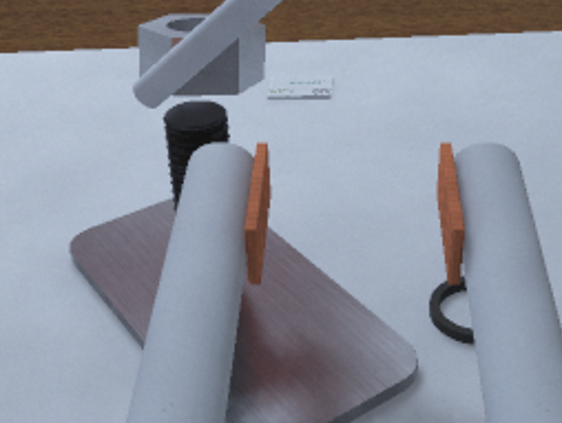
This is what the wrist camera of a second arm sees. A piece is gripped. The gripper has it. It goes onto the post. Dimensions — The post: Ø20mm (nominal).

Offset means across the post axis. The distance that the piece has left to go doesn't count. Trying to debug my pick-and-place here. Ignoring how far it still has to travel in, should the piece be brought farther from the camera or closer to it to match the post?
Farther
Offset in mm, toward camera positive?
3.3 mm
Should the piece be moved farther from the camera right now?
Yes
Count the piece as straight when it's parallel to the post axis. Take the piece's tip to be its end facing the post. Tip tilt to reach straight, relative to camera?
9° away from the camera.
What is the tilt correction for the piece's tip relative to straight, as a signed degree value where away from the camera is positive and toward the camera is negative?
+9°
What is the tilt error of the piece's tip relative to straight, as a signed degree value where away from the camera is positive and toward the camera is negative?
-9°
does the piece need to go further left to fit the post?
yes
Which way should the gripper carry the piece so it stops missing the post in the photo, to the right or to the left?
It should carry it to the left.
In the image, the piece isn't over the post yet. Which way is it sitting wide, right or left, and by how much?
Right, 3.4 mm
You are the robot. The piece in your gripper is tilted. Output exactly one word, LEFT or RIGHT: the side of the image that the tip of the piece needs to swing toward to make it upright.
RIGHT
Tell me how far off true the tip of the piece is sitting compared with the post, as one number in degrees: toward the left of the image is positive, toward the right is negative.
5°
